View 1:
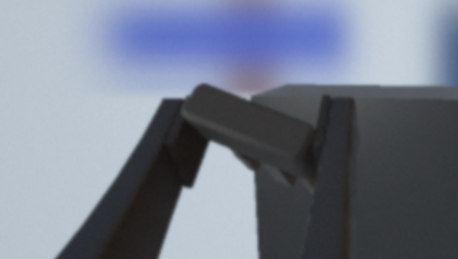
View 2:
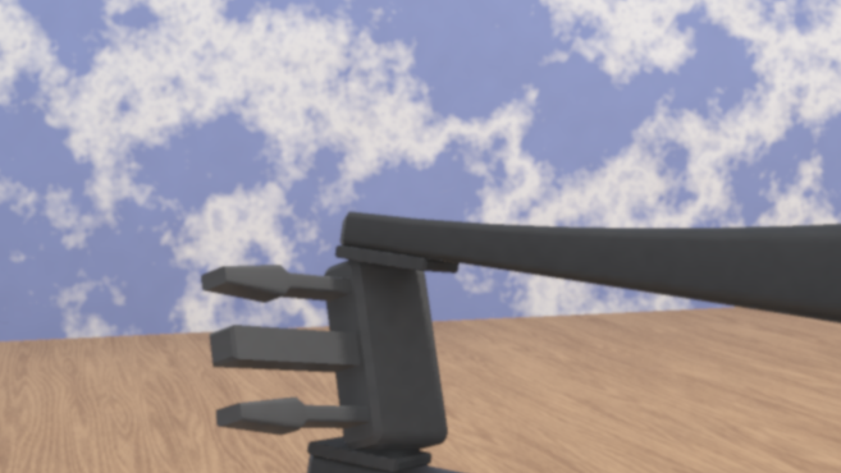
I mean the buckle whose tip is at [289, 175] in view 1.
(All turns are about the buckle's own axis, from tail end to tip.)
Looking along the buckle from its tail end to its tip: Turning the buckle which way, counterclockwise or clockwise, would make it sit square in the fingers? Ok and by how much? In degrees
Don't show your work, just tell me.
counterclockwise, 22°
